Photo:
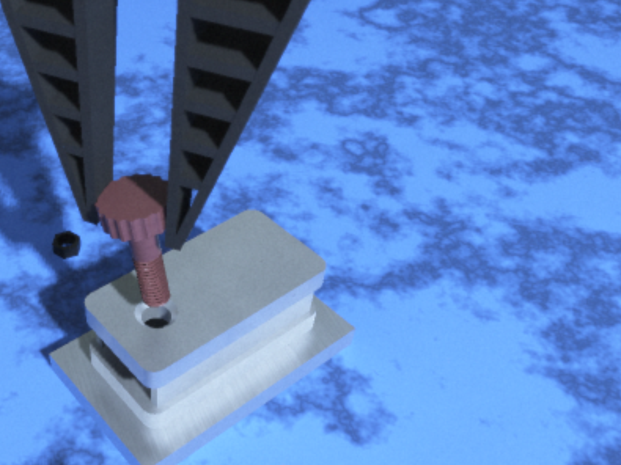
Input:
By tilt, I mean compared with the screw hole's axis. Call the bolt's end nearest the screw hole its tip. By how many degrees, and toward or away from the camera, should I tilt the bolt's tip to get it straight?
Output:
3 degrees, away from the camera.
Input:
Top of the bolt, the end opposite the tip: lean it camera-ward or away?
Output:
Camera-ward
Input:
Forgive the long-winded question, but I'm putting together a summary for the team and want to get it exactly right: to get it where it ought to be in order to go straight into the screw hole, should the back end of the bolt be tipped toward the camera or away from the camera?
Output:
Toward
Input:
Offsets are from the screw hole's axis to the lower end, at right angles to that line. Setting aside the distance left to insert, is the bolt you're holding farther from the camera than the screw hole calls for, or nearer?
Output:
Nearer
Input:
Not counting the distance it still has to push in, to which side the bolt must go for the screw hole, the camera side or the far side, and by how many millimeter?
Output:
To the far side, 2.3 mm.
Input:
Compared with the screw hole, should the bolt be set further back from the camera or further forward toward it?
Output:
Further back
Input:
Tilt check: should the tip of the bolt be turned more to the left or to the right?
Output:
left
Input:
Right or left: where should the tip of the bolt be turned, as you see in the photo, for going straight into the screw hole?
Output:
left
